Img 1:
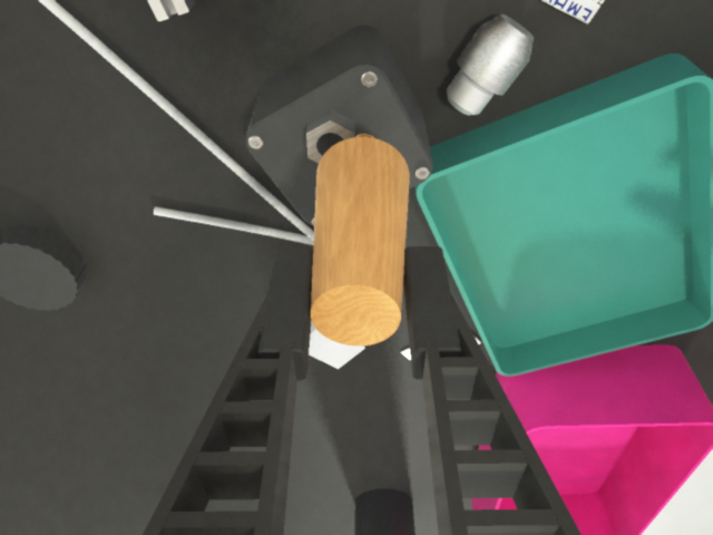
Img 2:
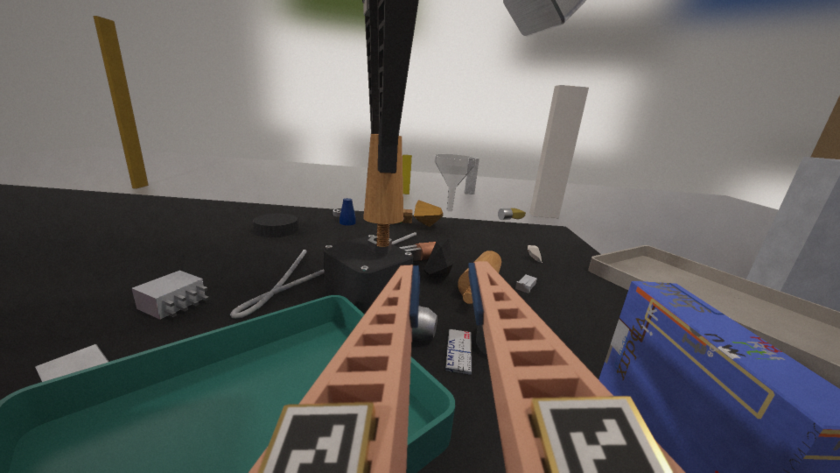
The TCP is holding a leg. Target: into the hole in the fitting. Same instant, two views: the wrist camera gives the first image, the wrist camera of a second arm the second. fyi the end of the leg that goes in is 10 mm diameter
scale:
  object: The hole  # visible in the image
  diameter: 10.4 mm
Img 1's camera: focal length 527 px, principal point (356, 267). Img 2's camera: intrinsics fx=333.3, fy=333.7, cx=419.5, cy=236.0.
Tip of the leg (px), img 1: (364, 145)
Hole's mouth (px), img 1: (331, 145)
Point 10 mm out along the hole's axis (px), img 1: (330, 160)
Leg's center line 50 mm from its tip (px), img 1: (359, 234)
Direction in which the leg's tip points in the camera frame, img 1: [0.04, -0.68, 0.74]
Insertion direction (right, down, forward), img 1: [0.00, -0.68, 0.74]
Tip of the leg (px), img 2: (382, 244)
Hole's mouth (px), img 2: (379, 239)
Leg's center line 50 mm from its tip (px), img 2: (384, 180)
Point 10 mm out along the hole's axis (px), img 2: (380, 228)
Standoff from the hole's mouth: 0.3 mm
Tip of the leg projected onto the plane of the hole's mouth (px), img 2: (382, 245)
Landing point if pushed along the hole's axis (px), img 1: (364, 145)
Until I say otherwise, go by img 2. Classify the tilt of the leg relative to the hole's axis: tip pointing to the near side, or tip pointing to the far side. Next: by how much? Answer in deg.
Near side, 2°
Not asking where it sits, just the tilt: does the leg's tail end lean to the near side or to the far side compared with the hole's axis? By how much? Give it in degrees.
Far side, 2°
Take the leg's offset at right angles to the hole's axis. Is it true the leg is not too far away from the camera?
Yes
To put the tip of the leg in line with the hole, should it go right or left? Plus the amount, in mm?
Left, 2.4 mm
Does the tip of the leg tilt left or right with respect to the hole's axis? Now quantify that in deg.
0°
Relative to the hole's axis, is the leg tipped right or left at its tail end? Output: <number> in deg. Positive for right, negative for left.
0
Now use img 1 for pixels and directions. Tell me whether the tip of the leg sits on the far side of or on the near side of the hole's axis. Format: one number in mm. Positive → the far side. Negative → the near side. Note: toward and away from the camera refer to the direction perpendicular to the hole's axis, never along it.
-0.6
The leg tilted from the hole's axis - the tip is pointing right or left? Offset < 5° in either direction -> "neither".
neither
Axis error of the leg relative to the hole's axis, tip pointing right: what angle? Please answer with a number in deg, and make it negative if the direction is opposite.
2
